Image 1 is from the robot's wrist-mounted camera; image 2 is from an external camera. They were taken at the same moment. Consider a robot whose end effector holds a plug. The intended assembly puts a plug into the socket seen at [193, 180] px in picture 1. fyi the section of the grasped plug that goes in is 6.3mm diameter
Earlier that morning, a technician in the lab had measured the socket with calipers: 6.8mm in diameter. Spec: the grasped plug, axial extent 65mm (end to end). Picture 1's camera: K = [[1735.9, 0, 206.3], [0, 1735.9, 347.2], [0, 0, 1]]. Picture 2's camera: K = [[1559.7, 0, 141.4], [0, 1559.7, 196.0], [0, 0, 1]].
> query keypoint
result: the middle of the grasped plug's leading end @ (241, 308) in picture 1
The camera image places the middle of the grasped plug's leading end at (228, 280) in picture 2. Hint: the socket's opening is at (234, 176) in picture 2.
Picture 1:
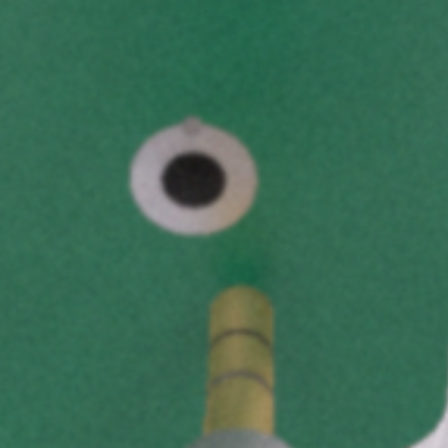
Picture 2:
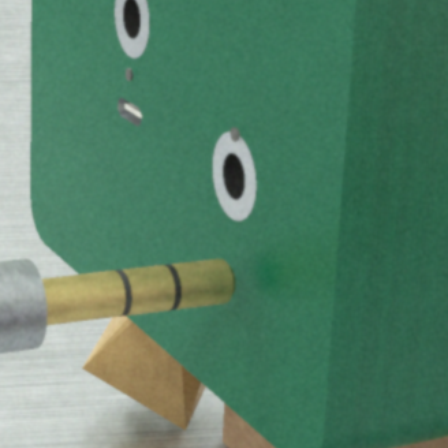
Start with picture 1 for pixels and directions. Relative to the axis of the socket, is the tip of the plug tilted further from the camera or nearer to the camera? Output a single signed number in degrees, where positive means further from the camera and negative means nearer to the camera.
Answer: 2
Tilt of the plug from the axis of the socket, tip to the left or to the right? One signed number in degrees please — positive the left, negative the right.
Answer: 0
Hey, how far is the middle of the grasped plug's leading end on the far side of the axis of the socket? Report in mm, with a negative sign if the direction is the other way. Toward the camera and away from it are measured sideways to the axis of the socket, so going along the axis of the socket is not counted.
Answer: 13
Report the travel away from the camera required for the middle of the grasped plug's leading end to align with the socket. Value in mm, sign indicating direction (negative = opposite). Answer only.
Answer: -13
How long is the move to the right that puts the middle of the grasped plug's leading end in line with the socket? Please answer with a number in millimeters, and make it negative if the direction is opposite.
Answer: -5
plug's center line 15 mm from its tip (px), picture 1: (240, 389)
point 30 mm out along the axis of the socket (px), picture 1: (183, 350)
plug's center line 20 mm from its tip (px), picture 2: (98, 295)
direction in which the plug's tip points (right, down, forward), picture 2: [0.90, -0.08, 0.42]
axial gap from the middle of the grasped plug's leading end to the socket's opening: 3 mm
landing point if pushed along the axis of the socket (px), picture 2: (245, 277)
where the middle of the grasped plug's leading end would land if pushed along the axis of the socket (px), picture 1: (241, 293)
